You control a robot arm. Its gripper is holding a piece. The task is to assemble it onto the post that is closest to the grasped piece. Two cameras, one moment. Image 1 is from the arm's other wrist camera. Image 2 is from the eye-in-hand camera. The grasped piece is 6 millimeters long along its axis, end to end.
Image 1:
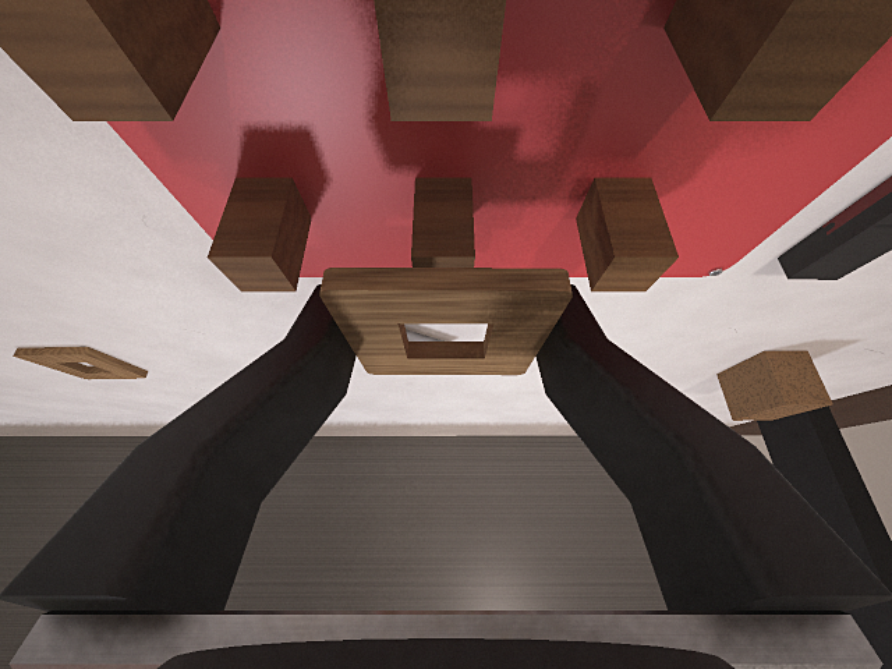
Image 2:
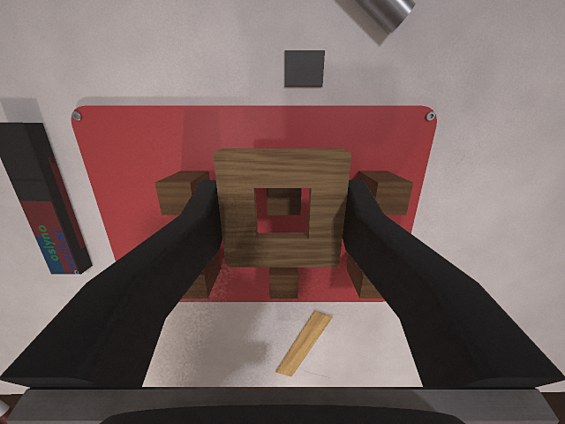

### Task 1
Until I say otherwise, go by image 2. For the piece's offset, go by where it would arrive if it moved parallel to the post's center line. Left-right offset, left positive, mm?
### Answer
0.8 mm
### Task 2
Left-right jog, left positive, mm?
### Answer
-0.8 mm
